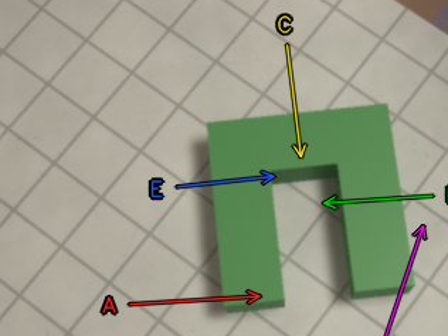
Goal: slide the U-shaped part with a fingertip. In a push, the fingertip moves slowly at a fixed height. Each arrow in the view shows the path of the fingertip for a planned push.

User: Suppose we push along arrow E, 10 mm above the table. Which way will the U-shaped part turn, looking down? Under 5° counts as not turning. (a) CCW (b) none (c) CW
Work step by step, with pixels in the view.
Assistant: The push goes from (176, 186) to (273, 176).
In the view, it goes mostly right.
The center of mass is at (306, 198).
The push's line passes above the center of mass.
Pushing right, above the center of mass, turns it clockwise.
Answer: c
